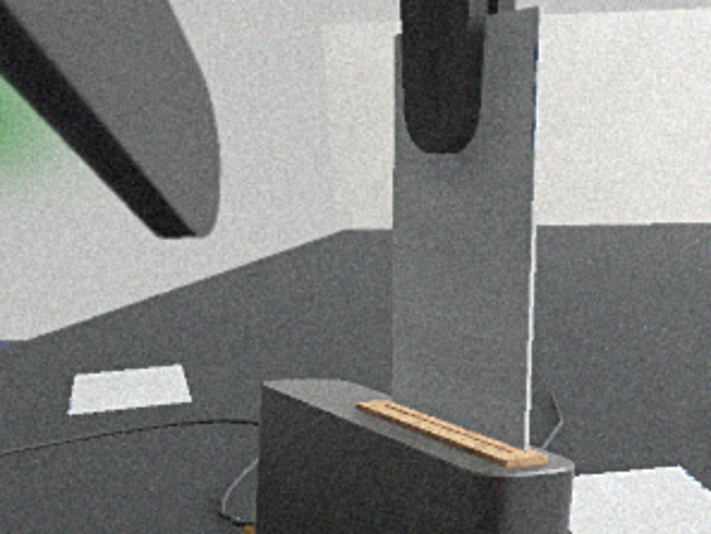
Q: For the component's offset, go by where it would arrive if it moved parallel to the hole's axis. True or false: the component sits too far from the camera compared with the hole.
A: False

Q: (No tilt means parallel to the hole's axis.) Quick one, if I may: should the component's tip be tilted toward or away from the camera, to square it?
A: Toward

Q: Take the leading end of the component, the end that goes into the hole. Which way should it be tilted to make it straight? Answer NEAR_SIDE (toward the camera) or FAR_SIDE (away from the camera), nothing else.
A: NEAR_SIDE

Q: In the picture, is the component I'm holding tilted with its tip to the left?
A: No

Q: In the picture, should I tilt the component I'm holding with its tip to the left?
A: Yes

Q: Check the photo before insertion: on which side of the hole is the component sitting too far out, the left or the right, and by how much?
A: The right, 2.5 mm

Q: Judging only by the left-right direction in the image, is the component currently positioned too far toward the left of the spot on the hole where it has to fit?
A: No

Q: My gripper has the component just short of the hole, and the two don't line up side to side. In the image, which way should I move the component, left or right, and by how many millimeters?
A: Left, 2.5 mm
